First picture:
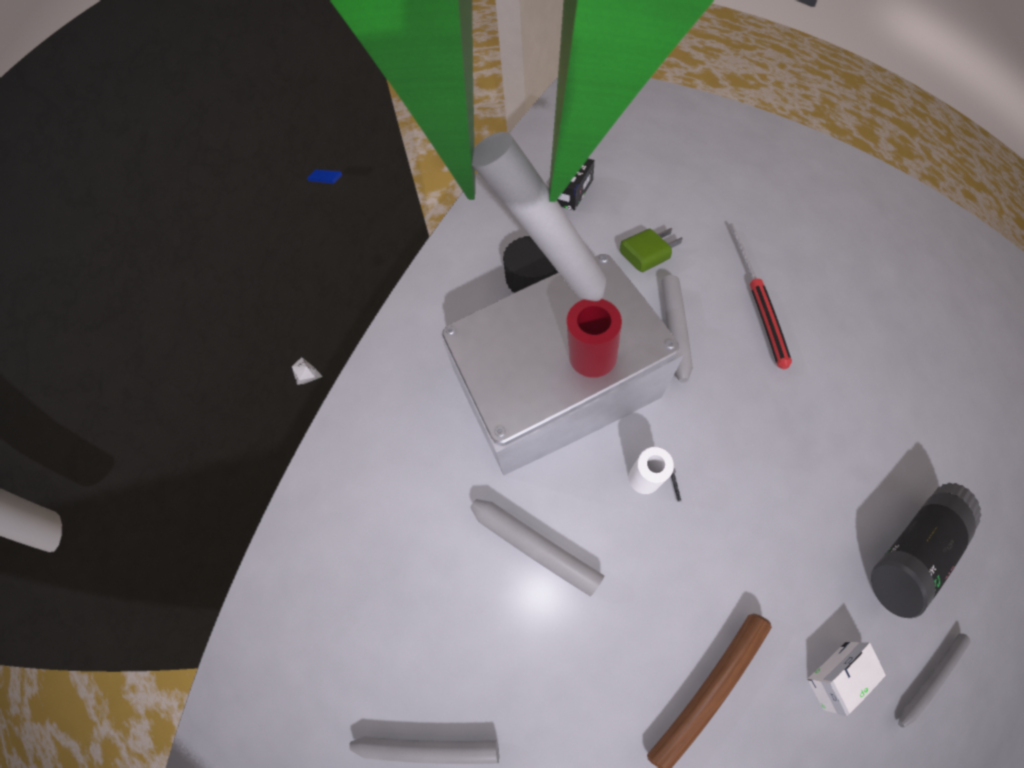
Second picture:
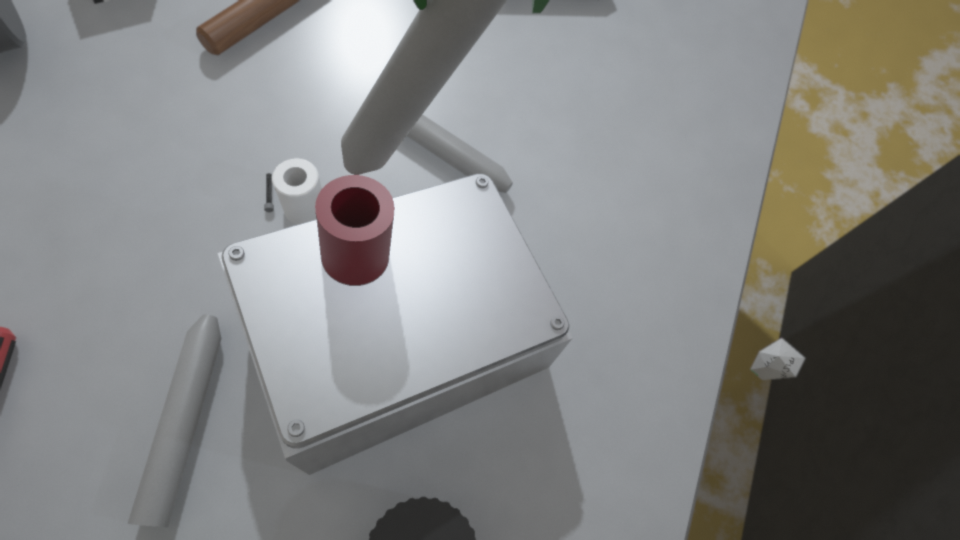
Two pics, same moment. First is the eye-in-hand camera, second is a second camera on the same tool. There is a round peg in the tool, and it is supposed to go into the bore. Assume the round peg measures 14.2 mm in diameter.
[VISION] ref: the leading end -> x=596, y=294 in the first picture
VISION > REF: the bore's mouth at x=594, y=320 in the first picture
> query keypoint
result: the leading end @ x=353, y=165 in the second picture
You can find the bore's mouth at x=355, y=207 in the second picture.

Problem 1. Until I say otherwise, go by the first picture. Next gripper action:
Swing the round peg's rear end 20.6° right and 4.6° farther from the camera, pivoting on its leading end. Move the round peg 1 mm left and 1 mm farther from the camera. Then push it straight in.
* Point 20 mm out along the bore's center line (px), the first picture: x=594, y=294
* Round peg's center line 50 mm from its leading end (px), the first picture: x=544, y=220
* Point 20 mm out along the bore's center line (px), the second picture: x=355, y=171
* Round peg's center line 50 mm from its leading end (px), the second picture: x=432, y=49
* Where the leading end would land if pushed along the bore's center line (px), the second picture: x=353, y=204
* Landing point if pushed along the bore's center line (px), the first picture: x=595, y=321
